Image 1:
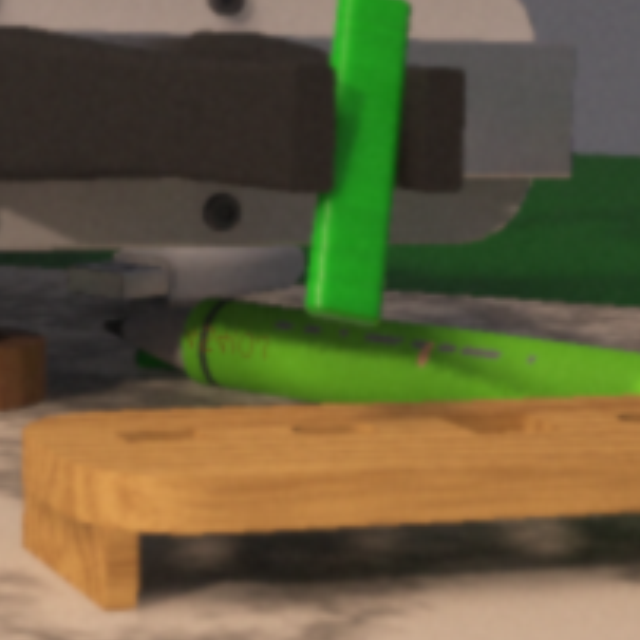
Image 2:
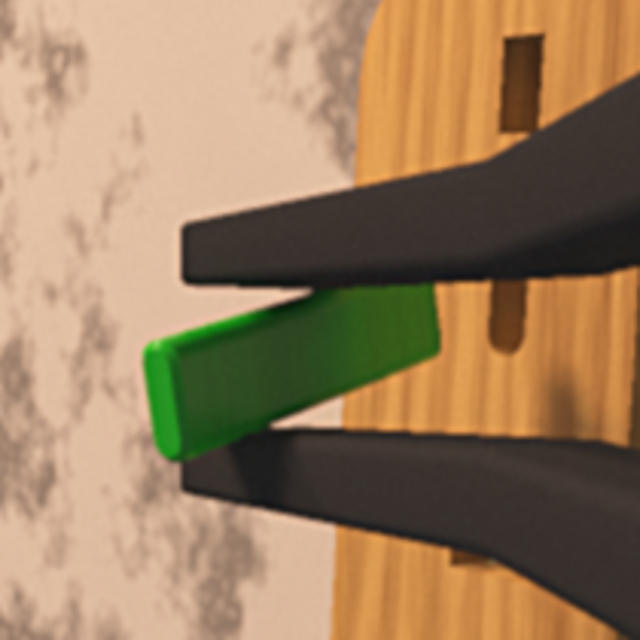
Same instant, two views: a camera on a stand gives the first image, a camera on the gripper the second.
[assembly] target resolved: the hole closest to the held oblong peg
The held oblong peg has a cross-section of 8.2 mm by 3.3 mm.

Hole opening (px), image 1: [335, 429]
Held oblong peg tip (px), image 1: [342, 319]
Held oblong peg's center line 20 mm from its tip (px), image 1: [362, 127]
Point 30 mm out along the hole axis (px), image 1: [347, 130]
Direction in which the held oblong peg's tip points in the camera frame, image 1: [-0.10, 0.98, -0.18]
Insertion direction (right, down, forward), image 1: [-0.04, 0.99, 0.15]
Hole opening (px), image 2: [508, 302]
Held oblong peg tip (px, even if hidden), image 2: [424, 309]
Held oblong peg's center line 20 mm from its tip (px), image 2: [284, 359]
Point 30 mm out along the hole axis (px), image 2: [228, 292]
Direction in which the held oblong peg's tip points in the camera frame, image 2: [0.57, -0.20, 0.80]
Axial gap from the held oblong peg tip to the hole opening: 11.0 mm
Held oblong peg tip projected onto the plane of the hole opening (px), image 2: [517, 312]
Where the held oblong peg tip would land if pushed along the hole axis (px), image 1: [338, 427]
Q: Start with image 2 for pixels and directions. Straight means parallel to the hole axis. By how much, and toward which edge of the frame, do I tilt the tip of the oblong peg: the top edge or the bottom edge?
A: 11° toward the bottom edge
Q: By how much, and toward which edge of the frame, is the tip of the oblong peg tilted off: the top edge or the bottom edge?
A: 11° toward the top edge
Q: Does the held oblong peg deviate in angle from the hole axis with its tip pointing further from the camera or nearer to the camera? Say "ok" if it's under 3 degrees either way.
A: Further
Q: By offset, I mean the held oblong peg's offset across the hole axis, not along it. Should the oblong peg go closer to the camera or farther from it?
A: Farther
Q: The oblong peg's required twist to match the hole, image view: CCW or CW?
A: CW
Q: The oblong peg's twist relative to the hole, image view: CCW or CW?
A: CCW
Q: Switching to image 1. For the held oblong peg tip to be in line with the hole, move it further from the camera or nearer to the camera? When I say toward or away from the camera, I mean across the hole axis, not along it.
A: Nearer
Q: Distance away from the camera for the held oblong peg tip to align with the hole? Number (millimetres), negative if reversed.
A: -1.4
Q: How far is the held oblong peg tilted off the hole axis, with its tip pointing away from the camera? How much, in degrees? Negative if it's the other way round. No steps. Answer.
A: -19
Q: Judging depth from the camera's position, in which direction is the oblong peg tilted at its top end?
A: Away from the camera's position
